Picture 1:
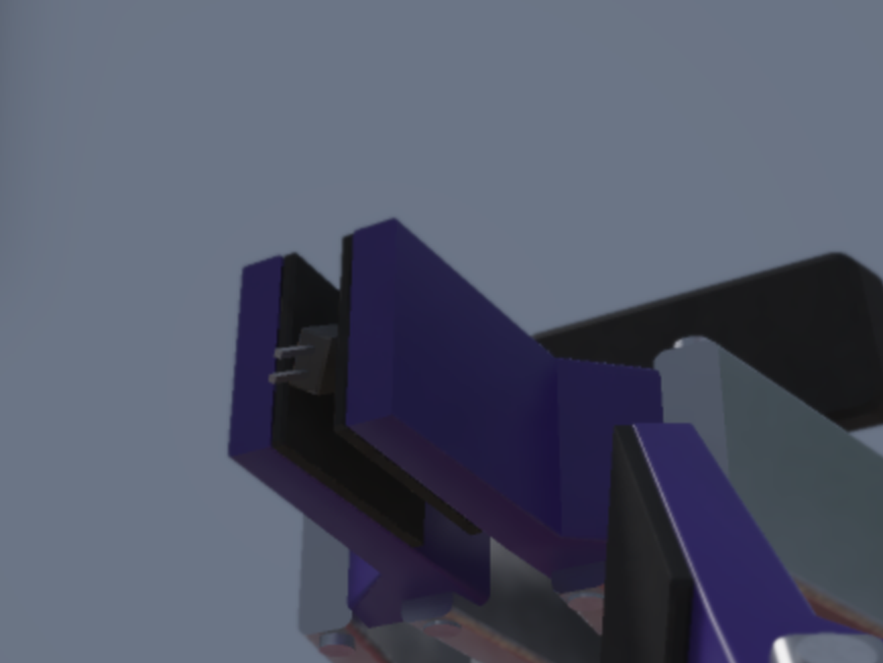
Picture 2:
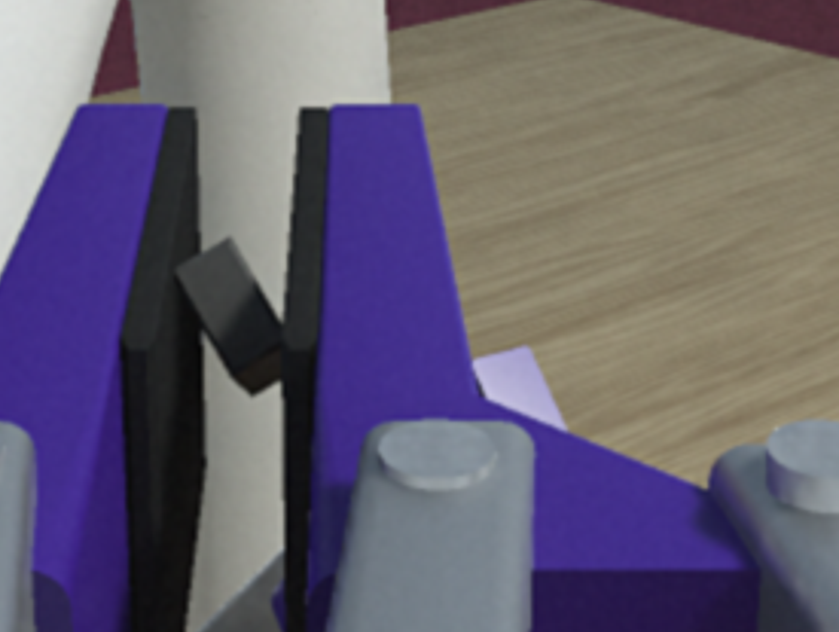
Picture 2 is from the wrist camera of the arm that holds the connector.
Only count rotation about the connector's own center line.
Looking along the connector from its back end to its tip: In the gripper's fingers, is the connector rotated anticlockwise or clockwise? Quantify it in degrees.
anticlockwise, 31°
